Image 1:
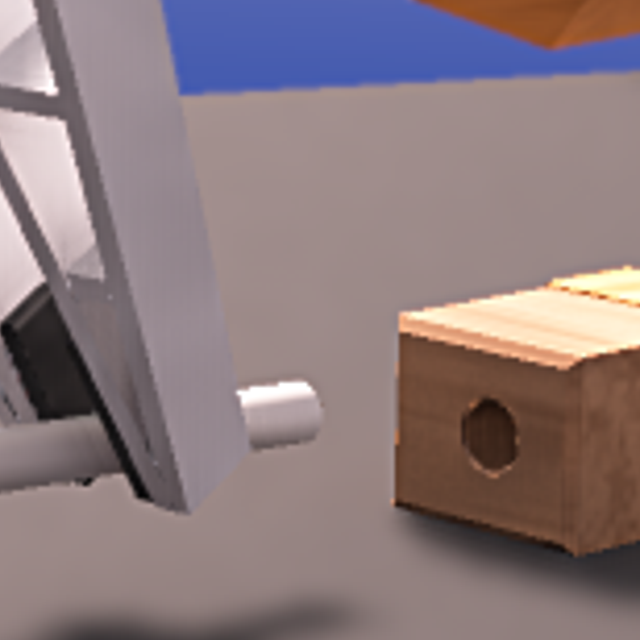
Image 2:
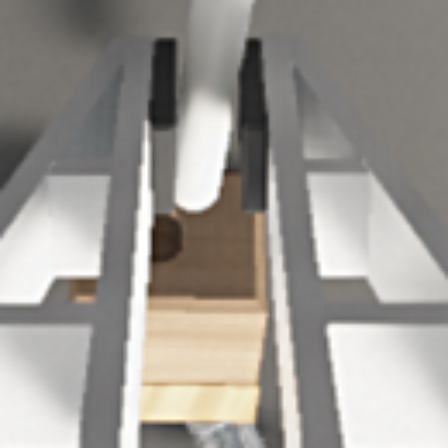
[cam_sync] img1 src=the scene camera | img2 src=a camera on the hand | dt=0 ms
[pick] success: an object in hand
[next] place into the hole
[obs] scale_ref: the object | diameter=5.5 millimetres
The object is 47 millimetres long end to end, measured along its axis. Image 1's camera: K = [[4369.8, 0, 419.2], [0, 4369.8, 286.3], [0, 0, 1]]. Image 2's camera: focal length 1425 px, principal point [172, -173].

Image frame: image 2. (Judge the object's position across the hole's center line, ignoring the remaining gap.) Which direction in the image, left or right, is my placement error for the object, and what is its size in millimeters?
Right, 3.9 mm
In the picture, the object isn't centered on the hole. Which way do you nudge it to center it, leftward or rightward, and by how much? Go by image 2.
Leftward, 3.9 mm
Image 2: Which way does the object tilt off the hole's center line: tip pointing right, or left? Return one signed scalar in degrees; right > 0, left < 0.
-2.7
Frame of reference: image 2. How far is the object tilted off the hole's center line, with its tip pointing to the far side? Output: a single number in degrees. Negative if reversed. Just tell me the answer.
0.8
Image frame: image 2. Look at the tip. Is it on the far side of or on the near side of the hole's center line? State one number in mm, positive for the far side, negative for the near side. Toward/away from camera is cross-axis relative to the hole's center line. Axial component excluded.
-4.6
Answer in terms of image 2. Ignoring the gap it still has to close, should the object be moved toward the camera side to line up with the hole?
No
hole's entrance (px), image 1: [489, 436]
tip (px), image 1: [307, 411]
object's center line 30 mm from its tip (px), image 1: [51, 452]
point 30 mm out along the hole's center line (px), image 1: [261, 485]
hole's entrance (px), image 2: [156, 234]
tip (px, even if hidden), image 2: [191, 188]
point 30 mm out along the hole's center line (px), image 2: [159, 105]
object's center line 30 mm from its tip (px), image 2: [215, 39]
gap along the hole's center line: 20.6 mm
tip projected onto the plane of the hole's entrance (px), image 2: [186, 271]
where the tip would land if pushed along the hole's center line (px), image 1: [461, 380]
